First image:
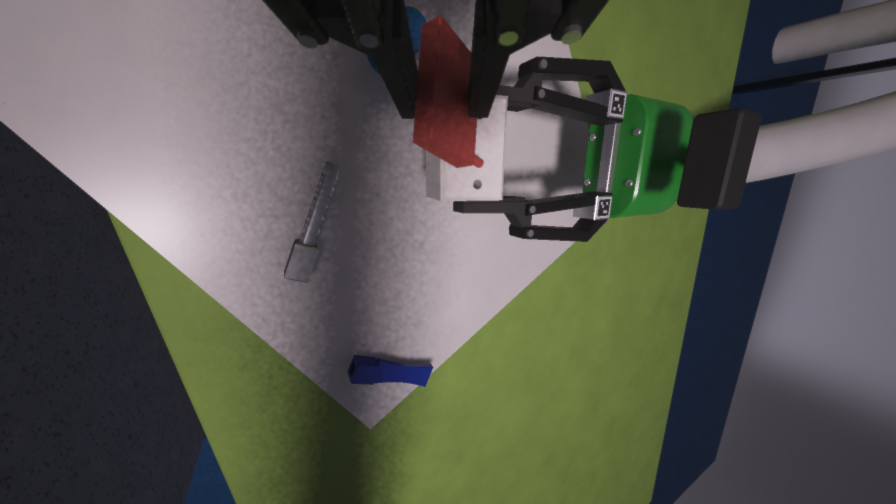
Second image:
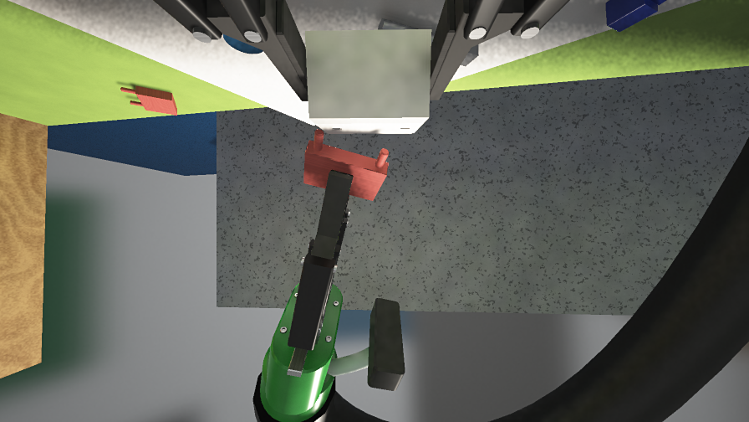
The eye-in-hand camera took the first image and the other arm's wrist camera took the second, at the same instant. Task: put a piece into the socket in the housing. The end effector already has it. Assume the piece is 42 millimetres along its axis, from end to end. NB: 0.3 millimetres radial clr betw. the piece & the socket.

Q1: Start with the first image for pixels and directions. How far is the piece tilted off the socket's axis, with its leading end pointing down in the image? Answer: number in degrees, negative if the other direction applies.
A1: 29
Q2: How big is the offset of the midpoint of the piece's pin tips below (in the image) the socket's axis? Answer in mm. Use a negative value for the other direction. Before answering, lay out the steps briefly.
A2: Leading end at (482, 129), socket at (478, 150)
Gap along the axis ≈ 6.0 mm
Pushed straight in, it lands at (477, 130)
Its miss has a component of 18.7 px up in the image
Scale that way ≈ 2.16 px/mm
Offset = 18.7 / 2.16 = 8.7 mm
Answer: -8.7
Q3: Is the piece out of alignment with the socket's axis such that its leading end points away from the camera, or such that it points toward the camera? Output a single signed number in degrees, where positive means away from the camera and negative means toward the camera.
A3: 49
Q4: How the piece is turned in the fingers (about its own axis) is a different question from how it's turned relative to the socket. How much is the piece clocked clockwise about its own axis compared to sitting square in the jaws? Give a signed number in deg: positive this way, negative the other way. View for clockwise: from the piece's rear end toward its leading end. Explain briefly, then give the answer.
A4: Across its leading end, its midline runs from (480, 168) to (485, 90)
Square in the fingers, that would run from (483, 167) to (482, 91)
So it's rolled about 5° clockwise
Answer: 5
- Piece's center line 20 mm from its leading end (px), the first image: (459, 108)
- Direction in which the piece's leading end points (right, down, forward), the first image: [0.57, 0.09, 0.82]
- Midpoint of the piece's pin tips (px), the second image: (353, 141)
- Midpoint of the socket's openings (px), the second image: (370, 128)
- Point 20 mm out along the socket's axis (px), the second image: (371, 170)
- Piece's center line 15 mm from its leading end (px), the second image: (347, 160)
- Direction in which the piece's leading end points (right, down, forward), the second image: [0.27, -0.44, -0.86]
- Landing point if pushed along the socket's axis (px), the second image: (352, 129)
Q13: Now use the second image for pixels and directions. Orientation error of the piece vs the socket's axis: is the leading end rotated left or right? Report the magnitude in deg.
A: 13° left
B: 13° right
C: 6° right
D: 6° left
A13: B
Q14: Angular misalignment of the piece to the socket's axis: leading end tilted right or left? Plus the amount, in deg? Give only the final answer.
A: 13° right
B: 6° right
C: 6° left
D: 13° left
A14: A
